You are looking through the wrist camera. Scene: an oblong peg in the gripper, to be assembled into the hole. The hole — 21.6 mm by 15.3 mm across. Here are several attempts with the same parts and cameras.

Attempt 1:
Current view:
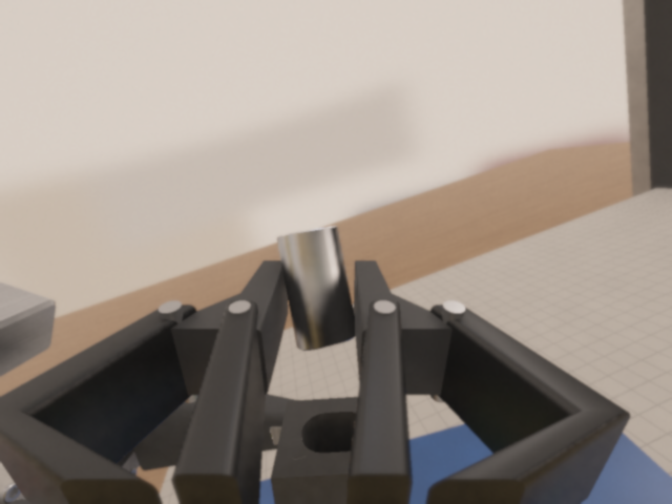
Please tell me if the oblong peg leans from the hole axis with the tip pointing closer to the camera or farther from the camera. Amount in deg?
Closer, 14.0 degrees
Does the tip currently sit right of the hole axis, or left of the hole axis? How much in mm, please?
Right, 0.3 mm
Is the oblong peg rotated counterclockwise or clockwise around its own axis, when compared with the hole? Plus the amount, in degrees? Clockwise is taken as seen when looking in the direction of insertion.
Counterclockwise, 15.7 degrees

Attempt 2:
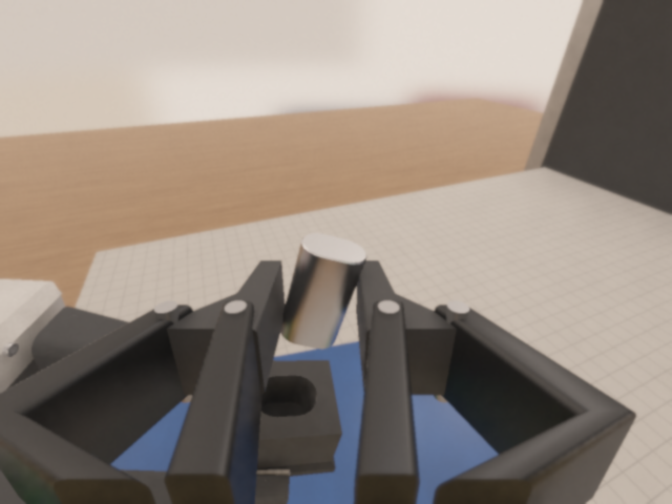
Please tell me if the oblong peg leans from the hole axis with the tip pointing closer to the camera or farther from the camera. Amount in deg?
Closer, 0.9 degrees
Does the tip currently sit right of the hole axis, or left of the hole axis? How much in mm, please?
Right, 2.5 mm
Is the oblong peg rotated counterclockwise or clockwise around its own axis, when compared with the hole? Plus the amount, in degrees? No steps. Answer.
Clockwise, 10.9 degrees

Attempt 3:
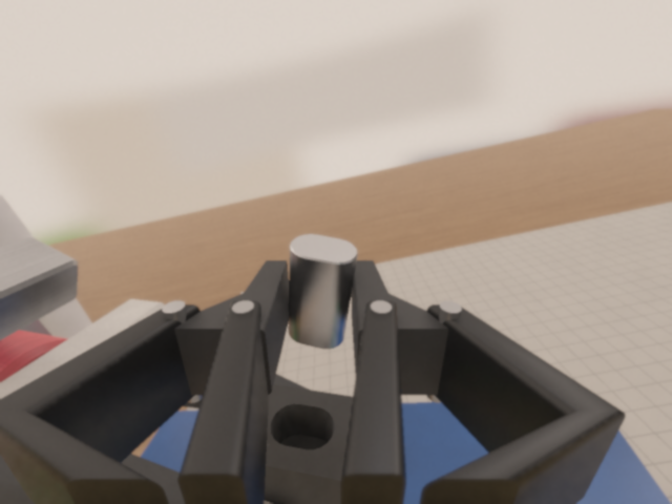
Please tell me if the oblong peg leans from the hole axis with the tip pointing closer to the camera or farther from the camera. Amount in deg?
Farther, 8.9 degrees
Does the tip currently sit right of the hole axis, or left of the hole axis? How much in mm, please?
Right, 6.1 mm
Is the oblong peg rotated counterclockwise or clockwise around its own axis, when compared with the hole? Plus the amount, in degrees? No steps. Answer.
Clockwise, 0.7 degrees

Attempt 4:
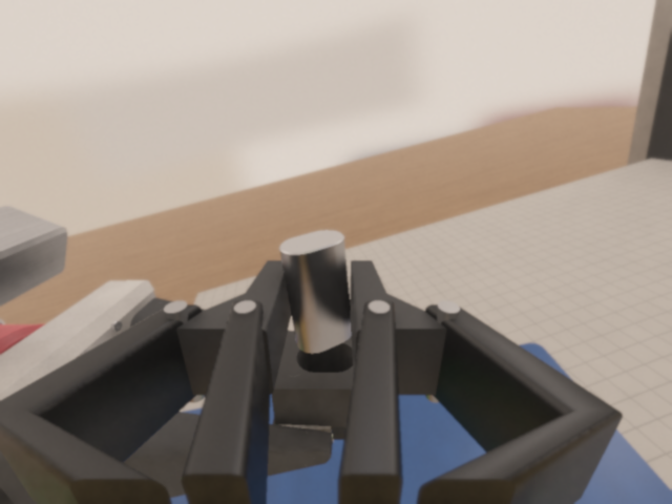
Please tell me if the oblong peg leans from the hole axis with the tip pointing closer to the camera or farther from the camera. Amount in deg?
Closer, 0.9 degrees
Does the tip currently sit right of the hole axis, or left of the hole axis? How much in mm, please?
Left, 0.3 mm
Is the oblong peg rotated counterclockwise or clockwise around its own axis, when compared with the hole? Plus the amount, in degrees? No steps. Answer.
Counterclockwise, 28.2 degrees

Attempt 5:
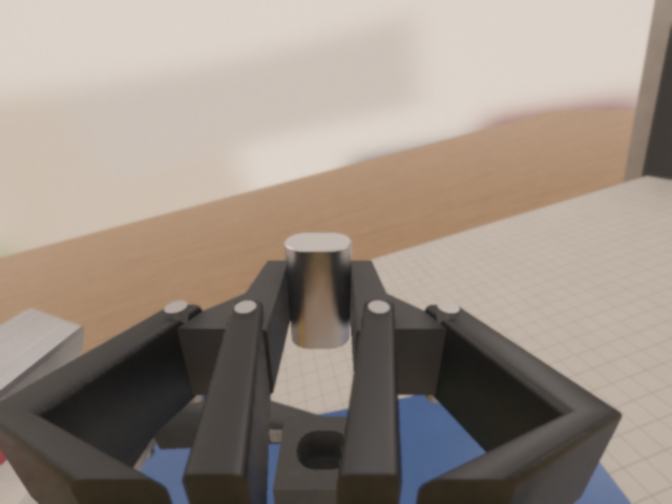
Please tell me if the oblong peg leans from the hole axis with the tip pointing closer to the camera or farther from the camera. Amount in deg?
0.0 degrees
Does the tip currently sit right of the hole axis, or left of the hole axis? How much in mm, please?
0.0 mm
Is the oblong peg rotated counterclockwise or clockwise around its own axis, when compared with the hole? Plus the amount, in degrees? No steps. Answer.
0.0 degrees

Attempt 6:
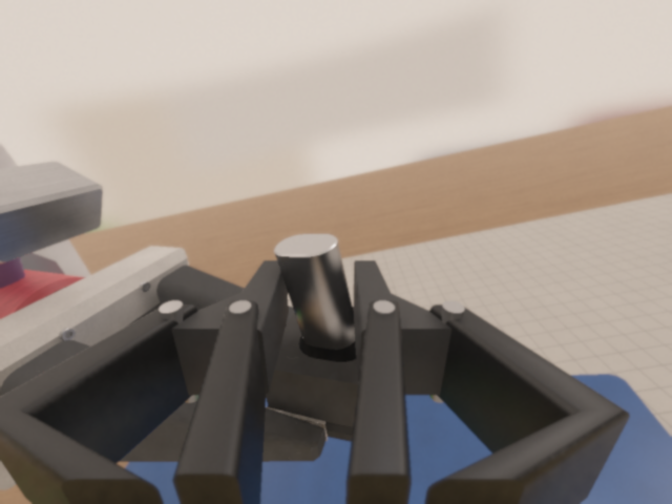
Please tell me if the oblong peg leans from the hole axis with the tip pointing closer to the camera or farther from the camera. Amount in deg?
Farther, 2.0 degrees
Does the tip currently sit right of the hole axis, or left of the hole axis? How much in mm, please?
Left, 0.4 mm
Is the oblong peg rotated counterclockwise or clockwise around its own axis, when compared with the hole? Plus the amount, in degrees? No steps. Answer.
Clockwise, 10.1 degrees

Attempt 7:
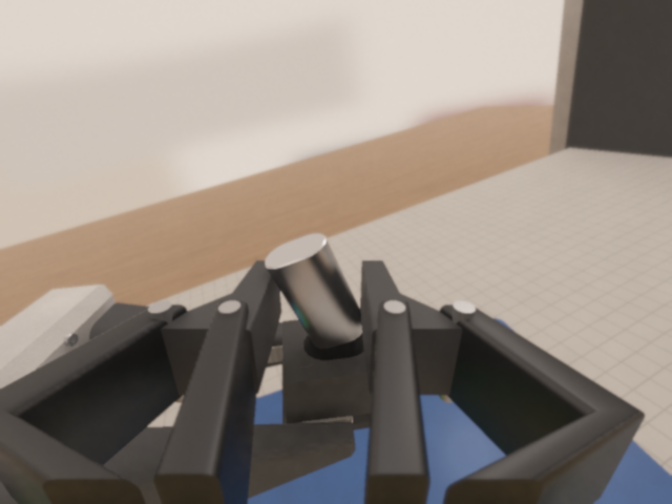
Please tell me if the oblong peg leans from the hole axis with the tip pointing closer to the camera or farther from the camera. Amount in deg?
Farther, 6.6 degrees
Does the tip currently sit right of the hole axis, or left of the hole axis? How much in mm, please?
Right, 1.1 mm
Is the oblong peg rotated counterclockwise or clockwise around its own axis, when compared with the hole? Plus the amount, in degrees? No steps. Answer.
Clockwise, 9.7 degrees

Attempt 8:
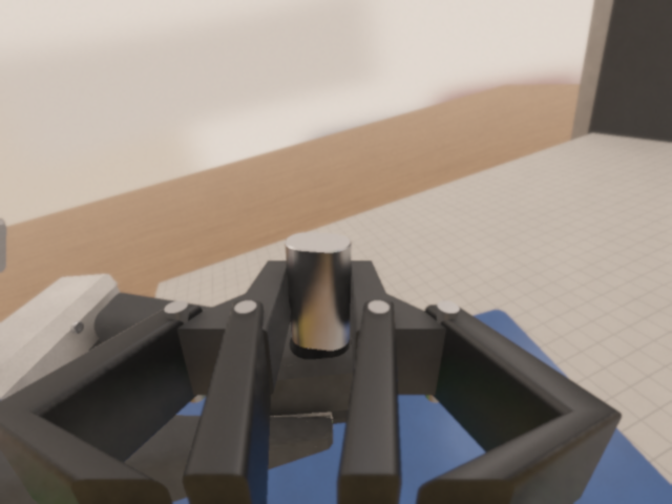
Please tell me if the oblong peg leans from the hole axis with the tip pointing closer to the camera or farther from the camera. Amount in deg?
Closer, 3.7 degrees
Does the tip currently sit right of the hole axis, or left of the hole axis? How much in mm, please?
Right, 0.1 mm
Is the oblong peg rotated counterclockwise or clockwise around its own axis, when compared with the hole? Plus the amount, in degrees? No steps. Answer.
Clockwise, 16.1 degrees
